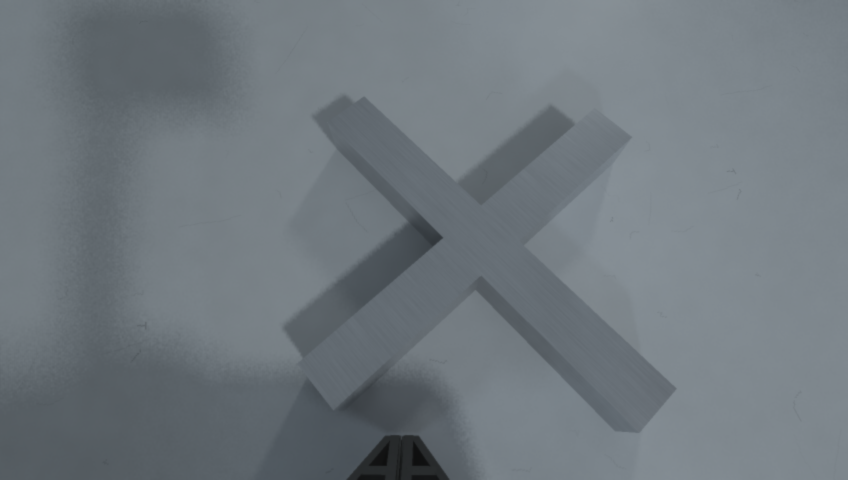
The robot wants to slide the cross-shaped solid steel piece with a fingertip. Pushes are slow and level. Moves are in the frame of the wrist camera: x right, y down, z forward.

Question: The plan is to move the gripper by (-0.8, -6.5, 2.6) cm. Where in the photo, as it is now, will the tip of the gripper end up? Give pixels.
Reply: (382, 237)

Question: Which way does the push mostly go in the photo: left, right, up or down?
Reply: up

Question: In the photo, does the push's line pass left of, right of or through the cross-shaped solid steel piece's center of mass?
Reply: Left of it

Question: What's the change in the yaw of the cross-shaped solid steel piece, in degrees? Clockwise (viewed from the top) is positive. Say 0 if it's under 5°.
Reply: 32
